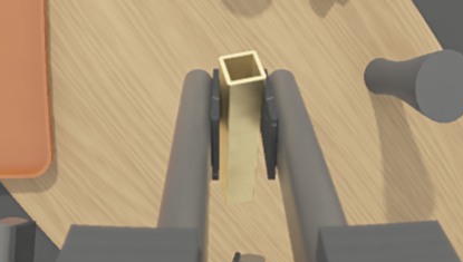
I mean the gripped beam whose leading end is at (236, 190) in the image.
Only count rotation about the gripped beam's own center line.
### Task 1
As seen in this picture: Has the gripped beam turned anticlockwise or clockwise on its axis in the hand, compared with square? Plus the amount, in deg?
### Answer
anticlockwise, 14 degrees
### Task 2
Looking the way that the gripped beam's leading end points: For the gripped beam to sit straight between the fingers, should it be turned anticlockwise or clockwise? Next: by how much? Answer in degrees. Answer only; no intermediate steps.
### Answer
clockwise, 14 degrees
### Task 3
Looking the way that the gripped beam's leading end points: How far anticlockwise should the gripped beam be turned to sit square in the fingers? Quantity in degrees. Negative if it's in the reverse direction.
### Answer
-14
